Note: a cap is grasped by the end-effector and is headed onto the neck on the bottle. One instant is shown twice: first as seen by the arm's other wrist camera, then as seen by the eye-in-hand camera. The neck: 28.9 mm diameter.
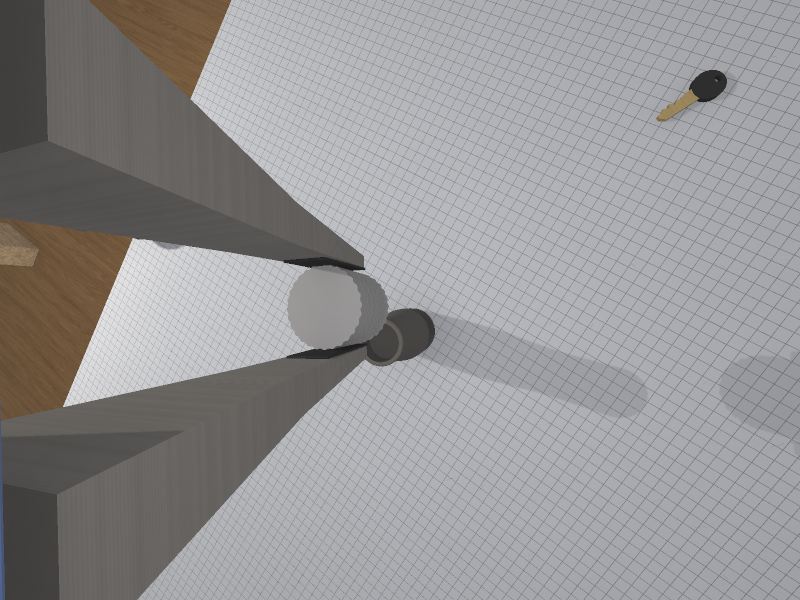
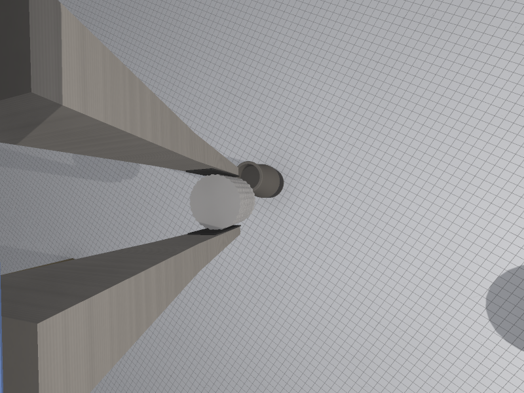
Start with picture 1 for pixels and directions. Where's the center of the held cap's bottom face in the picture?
(356, 308)
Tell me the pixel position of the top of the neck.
(379, 342)
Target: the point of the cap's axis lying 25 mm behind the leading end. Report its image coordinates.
(329, 307)
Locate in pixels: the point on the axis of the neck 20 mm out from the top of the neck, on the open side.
(366, 347)
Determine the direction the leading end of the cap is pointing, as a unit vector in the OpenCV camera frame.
[0.29, 0.03, 0.96]
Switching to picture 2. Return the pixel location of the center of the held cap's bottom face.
(233, 200)
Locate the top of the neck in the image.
(247, 176)
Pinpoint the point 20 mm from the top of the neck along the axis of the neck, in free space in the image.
(238, 174)
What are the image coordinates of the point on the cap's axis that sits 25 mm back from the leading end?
(217, 201)
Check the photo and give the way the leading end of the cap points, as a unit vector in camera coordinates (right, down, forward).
[0.24, -0.03, 0.97]
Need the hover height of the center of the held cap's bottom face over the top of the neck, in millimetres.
31.1 mm
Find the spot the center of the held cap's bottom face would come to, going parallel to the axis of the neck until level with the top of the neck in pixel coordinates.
(248, 199)
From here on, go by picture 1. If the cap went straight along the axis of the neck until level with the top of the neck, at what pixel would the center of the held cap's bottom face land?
(378, 307)
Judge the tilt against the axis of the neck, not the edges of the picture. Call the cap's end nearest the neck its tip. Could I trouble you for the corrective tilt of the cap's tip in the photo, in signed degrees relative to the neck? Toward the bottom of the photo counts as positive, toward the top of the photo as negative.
-2°
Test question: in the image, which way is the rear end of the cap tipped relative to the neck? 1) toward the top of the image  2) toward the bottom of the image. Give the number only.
1
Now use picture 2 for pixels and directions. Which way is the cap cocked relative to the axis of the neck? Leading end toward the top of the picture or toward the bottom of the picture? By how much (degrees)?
up, 2°
